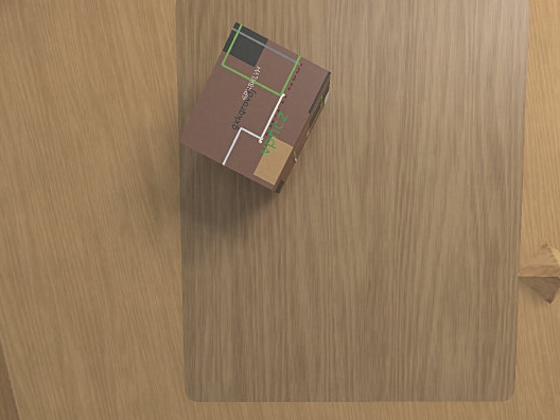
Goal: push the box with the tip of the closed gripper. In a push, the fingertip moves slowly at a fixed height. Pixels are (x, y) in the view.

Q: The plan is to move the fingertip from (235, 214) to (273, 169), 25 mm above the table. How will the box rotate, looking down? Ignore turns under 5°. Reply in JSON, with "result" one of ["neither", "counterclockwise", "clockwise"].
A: {"result": "counterclockwise"}
